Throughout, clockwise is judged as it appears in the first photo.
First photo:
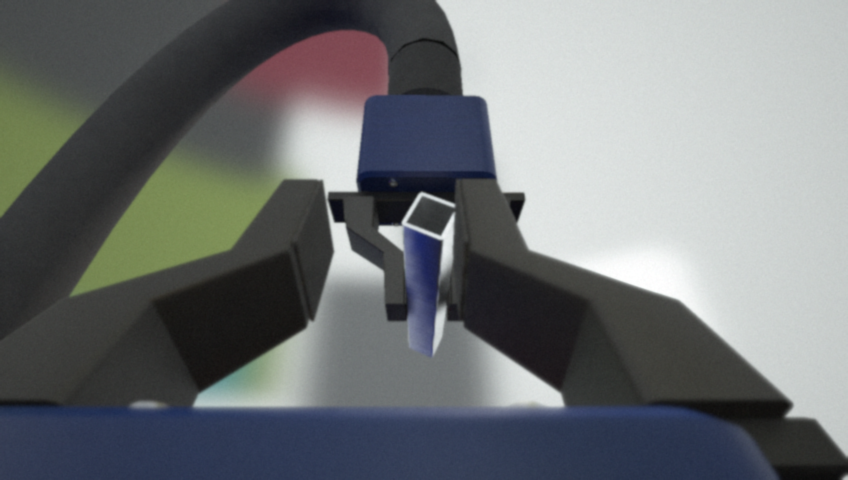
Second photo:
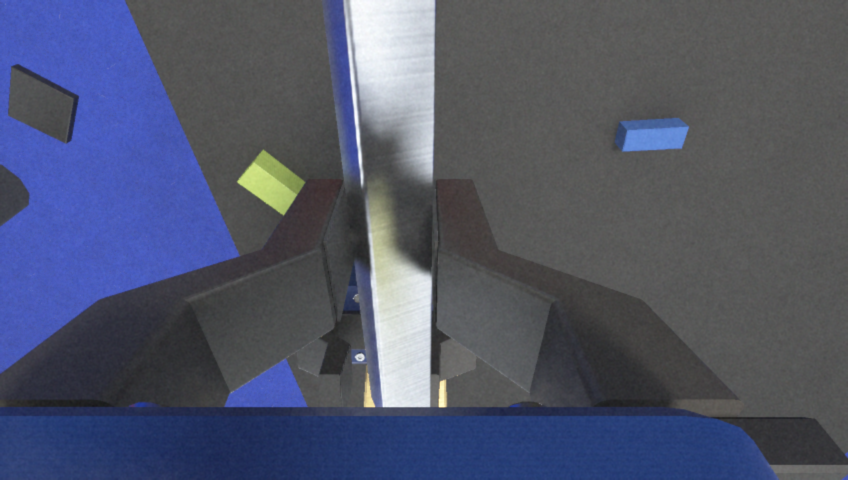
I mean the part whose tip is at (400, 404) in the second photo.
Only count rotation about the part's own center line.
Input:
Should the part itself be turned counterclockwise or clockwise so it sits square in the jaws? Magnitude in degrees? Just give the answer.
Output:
25° counterclockwise
